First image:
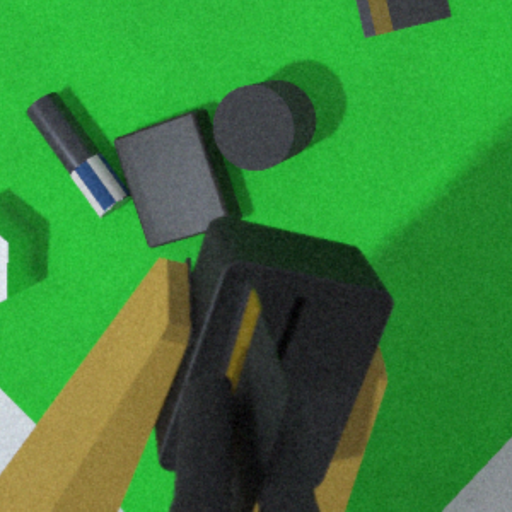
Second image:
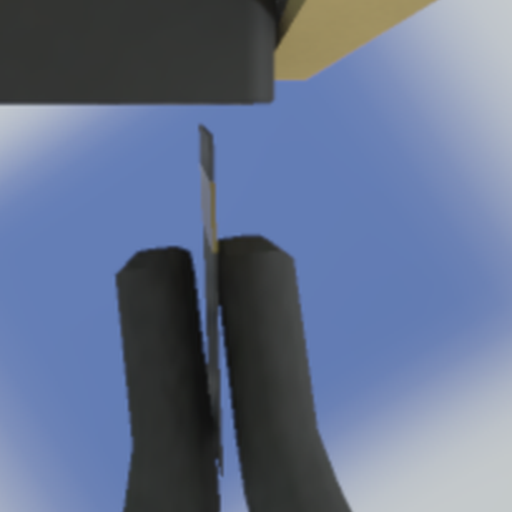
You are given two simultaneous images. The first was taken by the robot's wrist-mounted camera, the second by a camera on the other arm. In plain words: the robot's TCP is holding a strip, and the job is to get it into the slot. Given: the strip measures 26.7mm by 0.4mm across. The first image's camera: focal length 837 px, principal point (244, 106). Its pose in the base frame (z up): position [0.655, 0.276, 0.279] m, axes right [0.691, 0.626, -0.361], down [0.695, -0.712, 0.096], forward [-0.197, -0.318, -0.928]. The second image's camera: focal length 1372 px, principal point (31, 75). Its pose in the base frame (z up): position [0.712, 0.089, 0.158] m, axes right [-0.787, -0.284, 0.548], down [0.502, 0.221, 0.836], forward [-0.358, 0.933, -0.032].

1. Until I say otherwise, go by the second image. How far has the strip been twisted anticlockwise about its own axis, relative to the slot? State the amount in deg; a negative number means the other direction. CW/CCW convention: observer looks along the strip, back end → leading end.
2
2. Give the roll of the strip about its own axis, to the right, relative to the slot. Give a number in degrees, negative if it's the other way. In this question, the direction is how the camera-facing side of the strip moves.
-2
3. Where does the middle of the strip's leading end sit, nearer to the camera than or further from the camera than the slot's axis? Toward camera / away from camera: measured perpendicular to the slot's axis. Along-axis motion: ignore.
Further
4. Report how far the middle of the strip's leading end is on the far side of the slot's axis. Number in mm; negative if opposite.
3.7
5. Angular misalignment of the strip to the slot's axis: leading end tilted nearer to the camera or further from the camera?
Nearer
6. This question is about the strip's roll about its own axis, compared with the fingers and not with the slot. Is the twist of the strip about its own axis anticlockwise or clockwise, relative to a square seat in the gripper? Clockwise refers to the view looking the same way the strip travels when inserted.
Clockwise
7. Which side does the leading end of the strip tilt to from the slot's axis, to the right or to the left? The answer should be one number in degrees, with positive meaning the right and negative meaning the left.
-2
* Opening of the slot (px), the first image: (272, 375)
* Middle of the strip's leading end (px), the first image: (225, 356)
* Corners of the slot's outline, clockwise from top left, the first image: (297, 298), (305, 299), (249, 449), (241, 448)
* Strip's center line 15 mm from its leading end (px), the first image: (240, 417)
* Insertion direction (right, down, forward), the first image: [-0.18, -0.30, 0.94]
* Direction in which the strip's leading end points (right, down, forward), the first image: [-0.15, -0.26, 0.95]
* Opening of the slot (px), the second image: (108, 104)
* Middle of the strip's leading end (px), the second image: (205, 129)
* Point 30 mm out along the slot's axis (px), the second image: (107, 426)
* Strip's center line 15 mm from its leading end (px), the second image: (210, 286)
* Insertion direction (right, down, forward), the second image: [0.00, -1.00, 0.03]
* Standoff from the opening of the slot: 2.3 mm
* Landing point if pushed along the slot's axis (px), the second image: (205, 105)
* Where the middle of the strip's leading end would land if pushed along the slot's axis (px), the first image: (222, 347)
